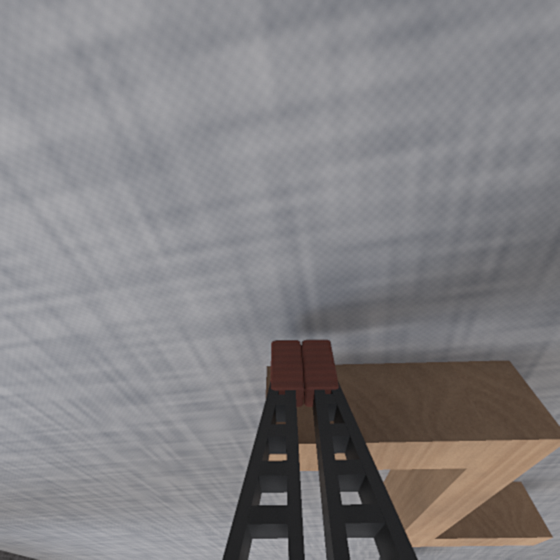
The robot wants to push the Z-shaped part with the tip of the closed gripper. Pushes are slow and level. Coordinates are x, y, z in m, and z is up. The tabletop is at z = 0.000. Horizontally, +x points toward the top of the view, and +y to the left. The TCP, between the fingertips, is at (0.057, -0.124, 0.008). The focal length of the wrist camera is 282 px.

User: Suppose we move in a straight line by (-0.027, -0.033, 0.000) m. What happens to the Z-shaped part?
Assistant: It slides along with almost no turn.
